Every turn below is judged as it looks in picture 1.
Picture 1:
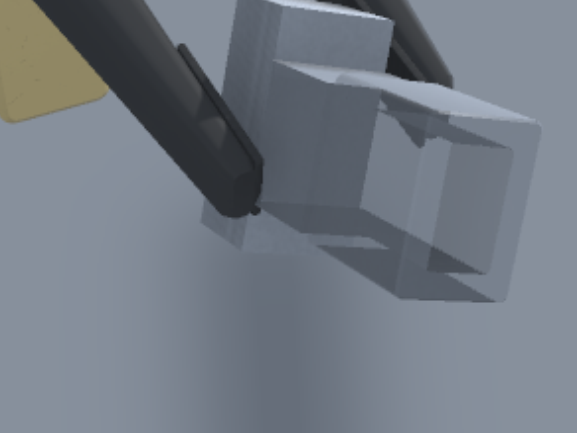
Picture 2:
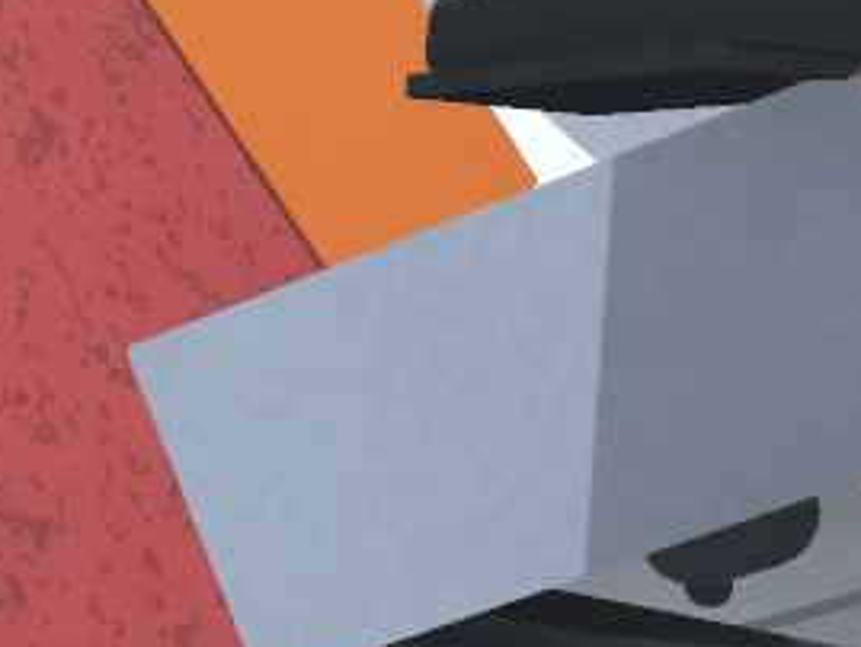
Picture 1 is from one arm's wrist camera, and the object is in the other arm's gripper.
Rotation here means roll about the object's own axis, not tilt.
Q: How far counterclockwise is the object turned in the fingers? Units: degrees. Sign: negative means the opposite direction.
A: -25
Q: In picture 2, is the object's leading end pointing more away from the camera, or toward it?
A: away
